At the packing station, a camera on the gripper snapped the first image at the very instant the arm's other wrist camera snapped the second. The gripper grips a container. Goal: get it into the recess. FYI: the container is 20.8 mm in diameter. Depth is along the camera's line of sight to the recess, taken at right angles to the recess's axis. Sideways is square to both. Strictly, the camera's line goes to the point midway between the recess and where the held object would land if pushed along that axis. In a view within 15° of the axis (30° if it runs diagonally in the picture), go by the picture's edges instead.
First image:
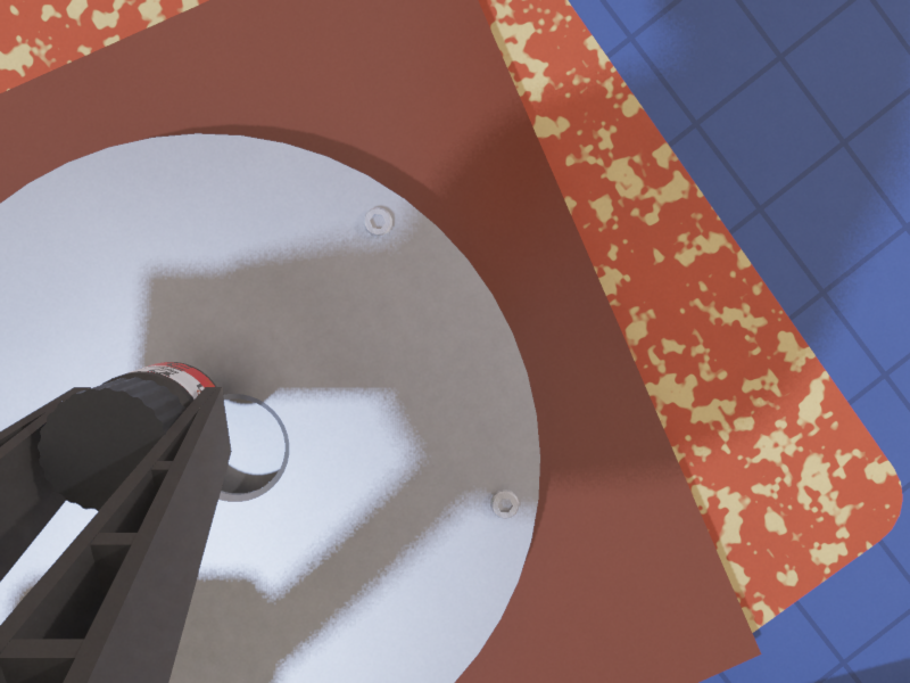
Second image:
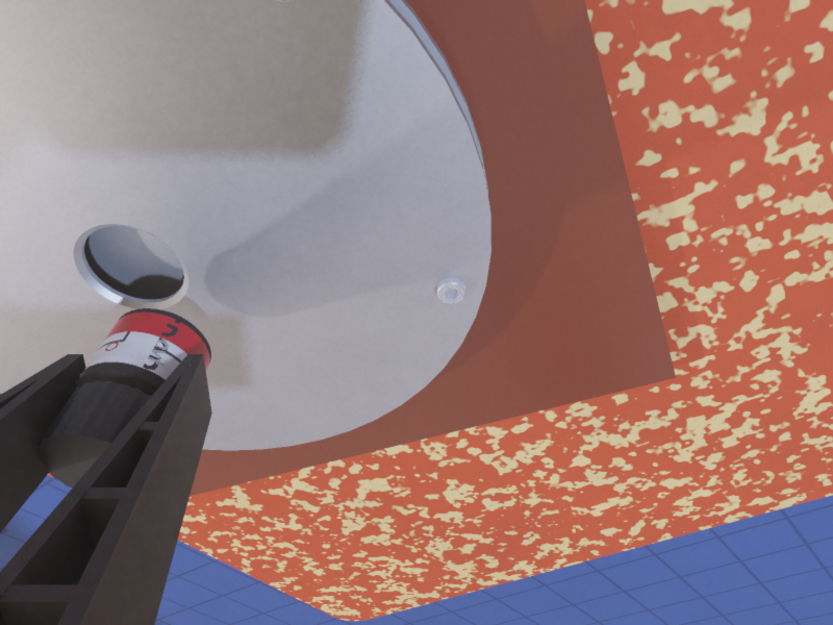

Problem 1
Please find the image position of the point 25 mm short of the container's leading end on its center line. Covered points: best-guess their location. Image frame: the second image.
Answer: (115, 429)

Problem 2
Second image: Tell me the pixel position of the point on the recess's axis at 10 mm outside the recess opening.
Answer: (114, 300)

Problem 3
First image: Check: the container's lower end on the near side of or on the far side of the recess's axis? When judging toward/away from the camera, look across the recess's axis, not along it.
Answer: far side

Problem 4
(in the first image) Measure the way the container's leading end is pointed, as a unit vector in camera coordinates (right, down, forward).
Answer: [-0.08, -0.08, 0.99]

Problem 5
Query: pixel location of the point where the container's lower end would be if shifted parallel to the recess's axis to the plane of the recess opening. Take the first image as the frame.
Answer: (195, 403)

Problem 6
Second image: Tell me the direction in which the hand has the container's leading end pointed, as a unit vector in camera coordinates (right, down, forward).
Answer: [0.08, -0.65, 0.75]

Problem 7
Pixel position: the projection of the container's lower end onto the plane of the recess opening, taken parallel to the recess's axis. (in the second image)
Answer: (182, 304)

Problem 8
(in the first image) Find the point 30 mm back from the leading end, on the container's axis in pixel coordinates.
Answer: (114, 444)

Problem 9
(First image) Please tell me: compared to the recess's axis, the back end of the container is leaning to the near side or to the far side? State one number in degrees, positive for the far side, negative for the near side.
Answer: -2.2

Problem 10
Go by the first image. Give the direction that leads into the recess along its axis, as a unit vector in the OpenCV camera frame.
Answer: [-0.02, -0.05, 1.00]

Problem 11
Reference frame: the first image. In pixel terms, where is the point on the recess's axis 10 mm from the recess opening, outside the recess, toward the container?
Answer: (219, 458)

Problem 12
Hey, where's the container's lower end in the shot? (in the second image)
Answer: (167, 338)

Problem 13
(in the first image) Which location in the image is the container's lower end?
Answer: (175, 410)

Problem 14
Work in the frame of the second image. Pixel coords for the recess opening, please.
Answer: (132, 269)

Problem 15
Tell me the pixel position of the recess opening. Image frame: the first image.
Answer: (234, 448)

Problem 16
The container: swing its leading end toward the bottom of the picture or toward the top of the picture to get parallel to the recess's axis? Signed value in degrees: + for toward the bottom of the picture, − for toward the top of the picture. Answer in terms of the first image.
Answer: 3.4

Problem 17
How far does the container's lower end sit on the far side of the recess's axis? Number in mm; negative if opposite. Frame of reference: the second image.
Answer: 3.6

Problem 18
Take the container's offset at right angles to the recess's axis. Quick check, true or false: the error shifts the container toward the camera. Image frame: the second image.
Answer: False

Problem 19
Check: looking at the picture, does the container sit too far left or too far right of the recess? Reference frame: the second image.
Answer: Too far right

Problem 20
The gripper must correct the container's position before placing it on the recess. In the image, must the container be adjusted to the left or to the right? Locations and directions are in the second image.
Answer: To the left
